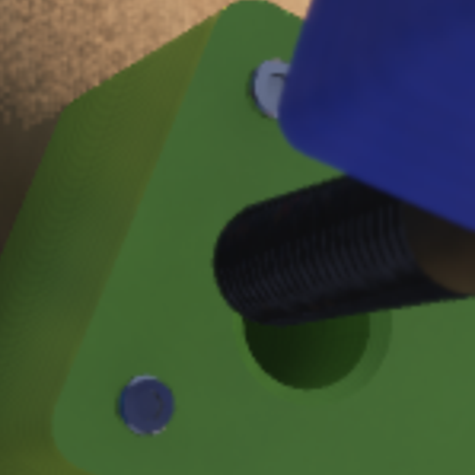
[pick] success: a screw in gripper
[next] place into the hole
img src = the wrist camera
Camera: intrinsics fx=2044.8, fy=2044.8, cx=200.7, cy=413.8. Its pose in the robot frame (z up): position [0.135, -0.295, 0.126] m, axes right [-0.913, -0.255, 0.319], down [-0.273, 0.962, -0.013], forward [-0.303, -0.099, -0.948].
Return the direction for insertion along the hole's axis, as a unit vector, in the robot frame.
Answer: [0.00, 0.00, -1.00]

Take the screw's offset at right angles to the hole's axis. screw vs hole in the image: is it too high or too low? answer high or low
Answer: high

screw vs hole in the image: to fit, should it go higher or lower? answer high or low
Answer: low

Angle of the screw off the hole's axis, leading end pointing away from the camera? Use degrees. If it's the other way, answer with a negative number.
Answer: 0.0

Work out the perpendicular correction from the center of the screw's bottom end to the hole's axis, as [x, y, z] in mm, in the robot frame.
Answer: [-7.1, 1.0, 0.0]

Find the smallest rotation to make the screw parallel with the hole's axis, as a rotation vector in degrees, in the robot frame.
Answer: [0, 0, 0]

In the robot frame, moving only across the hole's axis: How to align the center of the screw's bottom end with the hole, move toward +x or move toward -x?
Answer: -x

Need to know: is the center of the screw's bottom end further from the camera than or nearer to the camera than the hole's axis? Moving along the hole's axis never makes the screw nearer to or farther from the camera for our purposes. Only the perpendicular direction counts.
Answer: nearer

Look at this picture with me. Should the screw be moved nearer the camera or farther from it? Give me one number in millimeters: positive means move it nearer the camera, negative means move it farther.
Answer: -5.9 mm

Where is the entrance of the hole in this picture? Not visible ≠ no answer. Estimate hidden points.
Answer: [313, 320]

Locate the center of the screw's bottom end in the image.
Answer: [269, 264]

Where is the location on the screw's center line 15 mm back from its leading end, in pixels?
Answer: [363, 242]

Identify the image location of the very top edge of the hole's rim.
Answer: [300, 252]

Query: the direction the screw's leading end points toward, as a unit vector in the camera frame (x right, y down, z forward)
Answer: [-0.32, 0.01, 0.95]

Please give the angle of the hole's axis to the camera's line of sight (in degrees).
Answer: 22.0 deg

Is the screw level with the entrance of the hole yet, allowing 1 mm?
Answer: no

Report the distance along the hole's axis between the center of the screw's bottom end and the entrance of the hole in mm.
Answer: 9.1 mm

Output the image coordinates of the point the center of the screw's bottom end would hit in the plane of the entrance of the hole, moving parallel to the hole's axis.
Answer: [221, 275]
